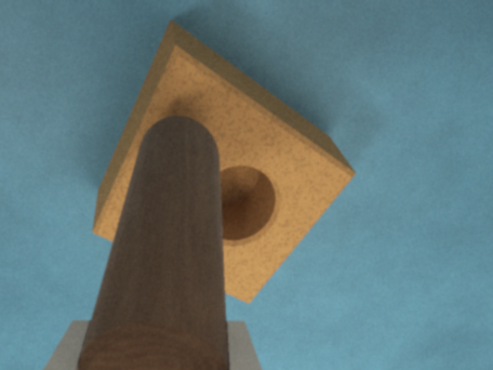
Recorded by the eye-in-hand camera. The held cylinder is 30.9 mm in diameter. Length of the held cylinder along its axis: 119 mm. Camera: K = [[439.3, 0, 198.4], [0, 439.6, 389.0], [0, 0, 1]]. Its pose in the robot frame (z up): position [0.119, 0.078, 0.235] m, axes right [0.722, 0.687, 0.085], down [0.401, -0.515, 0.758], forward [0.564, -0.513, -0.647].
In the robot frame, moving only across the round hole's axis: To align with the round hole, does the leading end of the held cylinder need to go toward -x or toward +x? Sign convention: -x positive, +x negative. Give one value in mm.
-38
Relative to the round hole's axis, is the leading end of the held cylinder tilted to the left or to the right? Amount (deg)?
Right, 5.2 deg
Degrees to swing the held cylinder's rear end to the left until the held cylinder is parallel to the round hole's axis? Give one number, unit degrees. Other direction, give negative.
-5.2
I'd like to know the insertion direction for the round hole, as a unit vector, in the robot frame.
[0.00, 0.00, -1.00]
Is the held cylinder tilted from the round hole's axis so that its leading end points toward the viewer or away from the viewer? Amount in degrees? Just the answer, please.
Away, 2.8 deg
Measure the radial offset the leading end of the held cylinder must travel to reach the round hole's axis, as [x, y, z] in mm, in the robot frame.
[38.0, -1.5, 0.0]
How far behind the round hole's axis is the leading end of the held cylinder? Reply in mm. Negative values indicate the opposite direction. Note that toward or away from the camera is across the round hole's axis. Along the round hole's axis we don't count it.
-33
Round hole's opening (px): [237, 207]
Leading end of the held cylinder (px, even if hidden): [179, 159]
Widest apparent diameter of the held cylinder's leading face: 74 px
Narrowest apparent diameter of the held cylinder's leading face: 69 px
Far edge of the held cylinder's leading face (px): [188, 193]
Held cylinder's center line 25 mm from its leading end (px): [176, 187]
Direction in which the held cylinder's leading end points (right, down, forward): [0.01, -0.74, 0.67]
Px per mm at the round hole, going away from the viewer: 2.1
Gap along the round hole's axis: 14 mm
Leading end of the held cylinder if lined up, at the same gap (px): [242, 222]
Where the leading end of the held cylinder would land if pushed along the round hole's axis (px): [177, 145]
